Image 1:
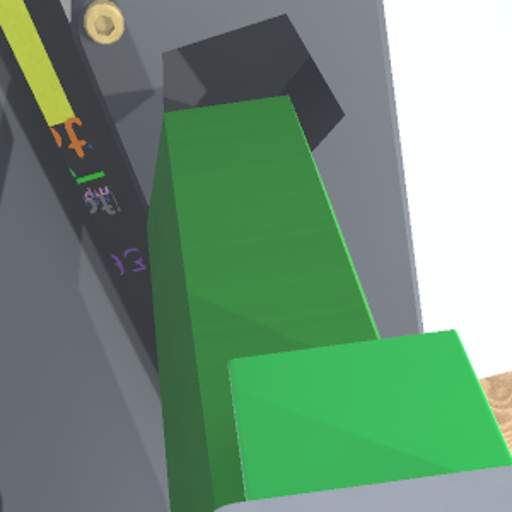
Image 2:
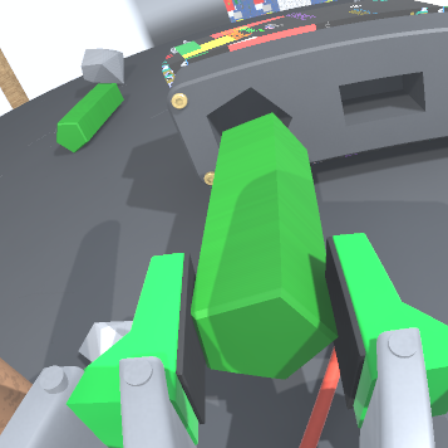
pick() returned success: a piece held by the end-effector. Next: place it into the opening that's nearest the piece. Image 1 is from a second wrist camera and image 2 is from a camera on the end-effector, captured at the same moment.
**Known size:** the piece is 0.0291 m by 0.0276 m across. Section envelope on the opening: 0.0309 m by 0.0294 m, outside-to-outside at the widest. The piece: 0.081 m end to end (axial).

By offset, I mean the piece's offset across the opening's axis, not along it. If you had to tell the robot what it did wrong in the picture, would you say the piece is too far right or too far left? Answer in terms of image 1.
I'd say it's too far left.

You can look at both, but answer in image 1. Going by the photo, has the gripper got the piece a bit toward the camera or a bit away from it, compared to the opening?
A bit away from the camera, 3.2 mm.

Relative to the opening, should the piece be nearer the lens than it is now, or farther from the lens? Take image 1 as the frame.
Nearer

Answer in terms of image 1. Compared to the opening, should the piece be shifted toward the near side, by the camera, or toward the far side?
Toward the near side, 3.2 mm.

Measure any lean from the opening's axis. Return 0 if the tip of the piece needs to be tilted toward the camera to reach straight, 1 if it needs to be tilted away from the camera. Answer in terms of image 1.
0

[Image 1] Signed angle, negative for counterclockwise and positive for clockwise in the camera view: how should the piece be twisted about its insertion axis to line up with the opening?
-9.9°

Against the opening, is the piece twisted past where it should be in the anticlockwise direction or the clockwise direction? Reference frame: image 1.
clockwise

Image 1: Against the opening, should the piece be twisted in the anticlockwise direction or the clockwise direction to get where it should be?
anticlockwise
